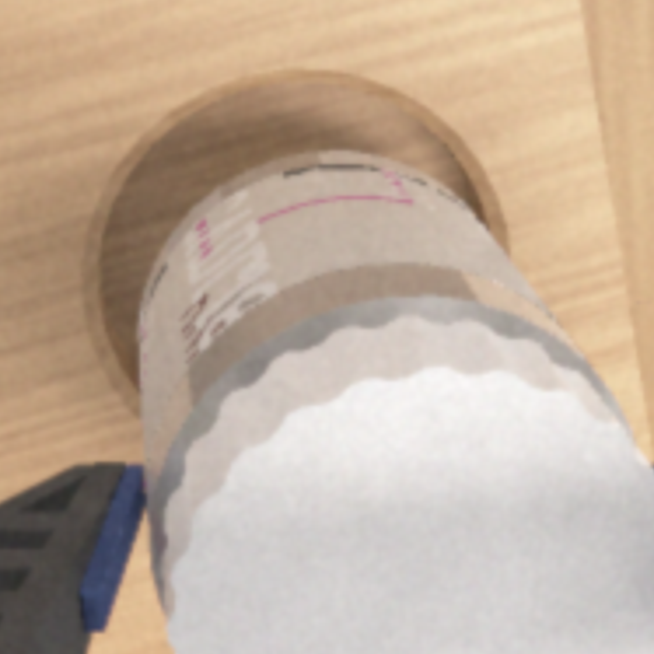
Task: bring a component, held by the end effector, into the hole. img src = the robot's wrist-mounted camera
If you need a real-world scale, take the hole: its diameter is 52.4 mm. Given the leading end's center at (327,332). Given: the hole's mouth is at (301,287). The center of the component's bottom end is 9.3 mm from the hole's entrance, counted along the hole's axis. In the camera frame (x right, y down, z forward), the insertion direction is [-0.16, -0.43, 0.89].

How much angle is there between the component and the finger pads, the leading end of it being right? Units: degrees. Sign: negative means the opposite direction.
-10
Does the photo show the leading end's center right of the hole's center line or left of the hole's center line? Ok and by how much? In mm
Right, 1 mm
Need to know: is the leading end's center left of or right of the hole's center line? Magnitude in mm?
Right, 1 mm
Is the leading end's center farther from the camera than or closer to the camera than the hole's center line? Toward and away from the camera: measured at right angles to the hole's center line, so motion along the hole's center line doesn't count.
Farther
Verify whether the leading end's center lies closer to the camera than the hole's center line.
No
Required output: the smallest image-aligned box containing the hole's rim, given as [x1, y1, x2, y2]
[98, 87, 496, 467]
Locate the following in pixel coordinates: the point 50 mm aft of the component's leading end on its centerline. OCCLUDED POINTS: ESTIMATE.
(394,512)
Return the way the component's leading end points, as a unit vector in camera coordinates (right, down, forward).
[-0.16, -0.43, 0.89]
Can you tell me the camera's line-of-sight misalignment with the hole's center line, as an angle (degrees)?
20°
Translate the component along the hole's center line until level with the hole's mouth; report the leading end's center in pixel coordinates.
(318,308)
